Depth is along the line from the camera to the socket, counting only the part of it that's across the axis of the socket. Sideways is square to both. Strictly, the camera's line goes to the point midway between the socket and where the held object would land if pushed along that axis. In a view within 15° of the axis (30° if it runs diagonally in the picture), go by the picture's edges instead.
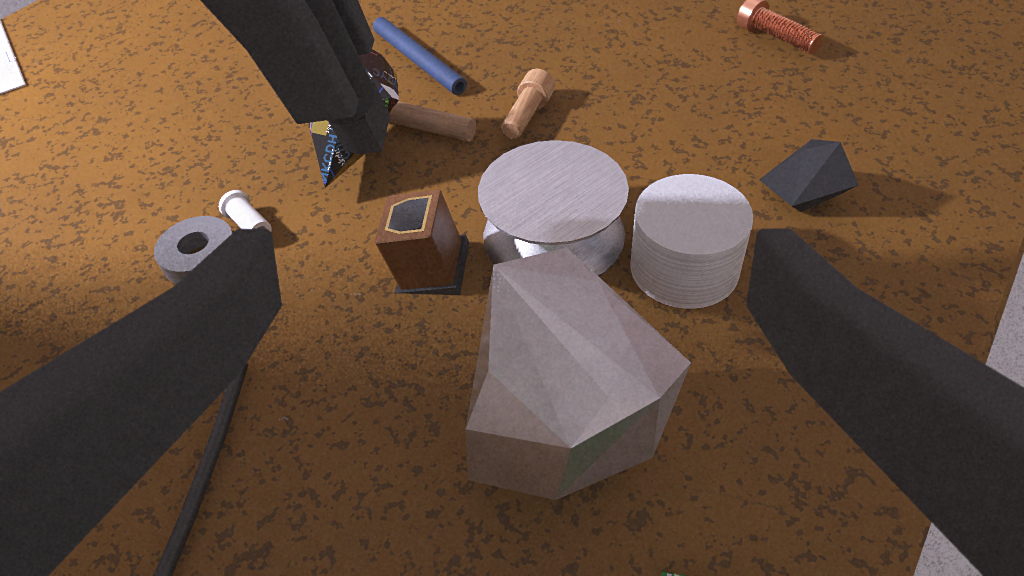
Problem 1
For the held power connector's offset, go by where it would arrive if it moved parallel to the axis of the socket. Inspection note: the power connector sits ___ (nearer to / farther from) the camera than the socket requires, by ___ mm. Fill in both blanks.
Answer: Nearer to, 7 mm
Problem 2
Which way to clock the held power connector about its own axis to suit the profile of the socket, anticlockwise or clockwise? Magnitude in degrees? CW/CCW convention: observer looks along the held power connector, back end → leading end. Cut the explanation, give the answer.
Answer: 0°
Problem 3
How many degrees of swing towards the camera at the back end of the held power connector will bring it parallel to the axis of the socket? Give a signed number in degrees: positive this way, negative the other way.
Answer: -6
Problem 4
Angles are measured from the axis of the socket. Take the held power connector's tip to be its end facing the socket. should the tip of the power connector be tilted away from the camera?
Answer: no
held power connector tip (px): [367, 135]
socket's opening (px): [407, 215]
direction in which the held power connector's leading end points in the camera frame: [0.23, 0.56, 0.80]
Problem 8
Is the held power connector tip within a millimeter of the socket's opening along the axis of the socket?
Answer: no
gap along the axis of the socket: 40 mm
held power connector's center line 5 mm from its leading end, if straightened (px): [361, 122]
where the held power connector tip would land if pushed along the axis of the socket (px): [410, 227]
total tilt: 6°
